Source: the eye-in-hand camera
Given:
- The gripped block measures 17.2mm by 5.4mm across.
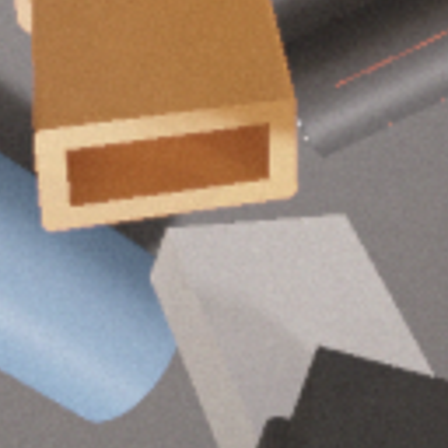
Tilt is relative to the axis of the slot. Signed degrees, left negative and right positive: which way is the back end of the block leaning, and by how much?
+12°
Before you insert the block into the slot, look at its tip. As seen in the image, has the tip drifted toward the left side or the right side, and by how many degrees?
The left side, 12 degrees
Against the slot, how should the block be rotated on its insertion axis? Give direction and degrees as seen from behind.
Anticlockwise 18°
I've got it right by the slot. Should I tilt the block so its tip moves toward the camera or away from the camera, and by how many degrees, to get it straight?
Tip away from the camera, 5°
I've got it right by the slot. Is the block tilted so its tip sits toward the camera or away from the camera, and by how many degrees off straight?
Tip toward the camera, 5°
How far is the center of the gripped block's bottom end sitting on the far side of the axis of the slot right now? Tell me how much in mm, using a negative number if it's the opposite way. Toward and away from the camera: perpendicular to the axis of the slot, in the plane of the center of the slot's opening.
-0.1
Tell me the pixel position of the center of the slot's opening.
(169, 164)
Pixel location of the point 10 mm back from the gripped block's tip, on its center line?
(289, 326)
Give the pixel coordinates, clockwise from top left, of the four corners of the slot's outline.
(64, 149), (269, 122), (270, 179), (69, 207)
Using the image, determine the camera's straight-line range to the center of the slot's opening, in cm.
15.3 cm
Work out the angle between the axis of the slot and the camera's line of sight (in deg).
43 deg
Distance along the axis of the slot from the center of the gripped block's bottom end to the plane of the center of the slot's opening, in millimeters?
10.9 mm
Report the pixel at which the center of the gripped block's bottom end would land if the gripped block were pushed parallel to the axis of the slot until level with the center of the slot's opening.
(230, 151)
